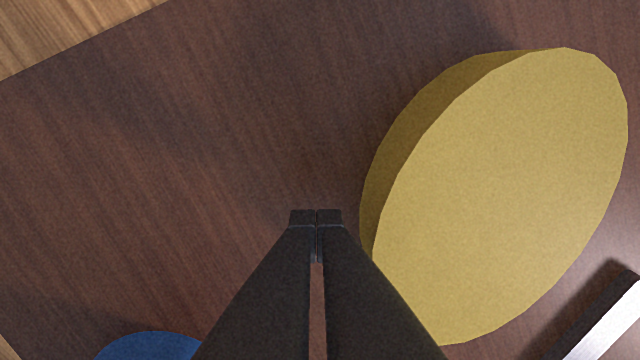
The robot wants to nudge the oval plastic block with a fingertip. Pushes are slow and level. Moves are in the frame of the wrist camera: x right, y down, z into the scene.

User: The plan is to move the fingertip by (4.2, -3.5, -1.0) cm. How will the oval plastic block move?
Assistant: It slides, and turns clockwise by about 20° (seen from above).

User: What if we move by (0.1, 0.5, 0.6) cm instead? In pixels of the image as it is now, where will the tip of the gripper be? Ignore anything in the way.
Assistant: (317, 237)

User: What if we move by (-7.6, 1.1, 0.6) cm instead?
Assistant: (134, 252)

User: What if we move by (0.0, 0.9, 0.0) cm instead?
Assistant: (316, 249)

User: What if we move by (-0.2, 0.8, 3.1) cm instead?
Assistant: (312, 236)

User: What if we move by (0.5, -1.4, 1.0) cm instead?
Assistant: (328, 191)

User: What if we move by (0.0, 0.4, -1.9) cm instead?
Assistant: (315, 243)
